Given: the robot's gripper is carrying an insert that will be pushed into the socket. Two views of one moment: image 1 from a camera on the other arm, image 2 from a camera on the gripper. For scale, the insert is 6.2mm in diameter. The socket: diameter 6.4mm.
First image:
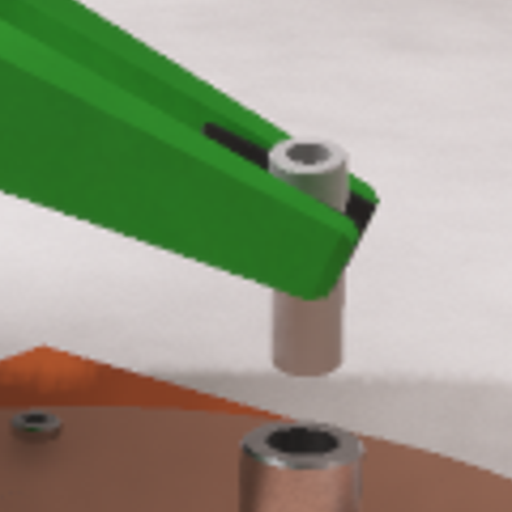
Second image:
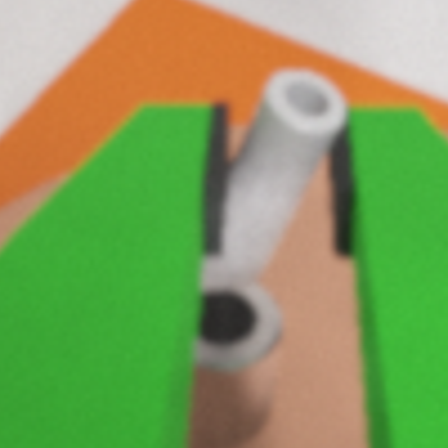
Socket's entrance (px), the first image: (302, 441)
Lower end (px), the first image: (307, 357)
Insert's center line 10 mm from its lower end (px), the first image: (307, 255)
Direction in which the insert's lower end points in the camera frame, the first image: [-0.05, 0.82, 0.57]
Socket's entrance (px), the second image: (222, 317)
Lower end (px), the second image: (227, 259)
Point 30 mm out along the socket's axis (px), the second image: (246, 59)
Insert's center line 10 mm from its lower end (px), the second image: (266, 181)
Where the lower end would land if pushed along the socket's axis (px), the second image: (222, 317)
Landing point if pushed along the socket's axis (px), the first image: (303, 441)
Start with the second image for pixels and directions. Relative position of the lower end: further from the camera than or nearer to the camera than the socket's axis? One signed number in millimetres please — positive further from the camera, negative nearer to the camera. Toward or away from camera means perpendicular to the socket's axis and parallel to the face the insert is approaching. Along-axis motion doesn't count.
0.0
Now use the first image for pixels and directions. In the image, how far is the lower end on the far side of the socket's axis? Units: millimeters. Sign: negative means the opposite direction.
0.0
